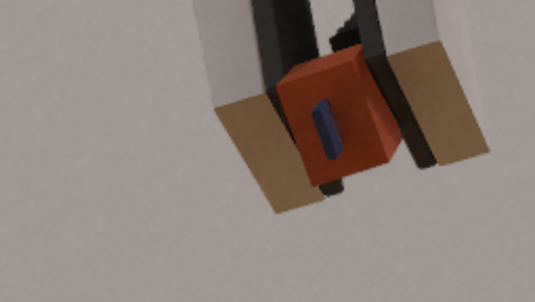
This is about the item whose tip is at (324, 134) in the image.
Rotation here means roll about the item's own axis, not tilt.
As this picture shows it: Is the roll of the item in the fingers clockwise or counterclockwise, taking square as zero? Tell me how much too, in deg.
1.9° counterclockwise
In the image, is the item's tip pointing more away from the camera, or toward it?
Toward
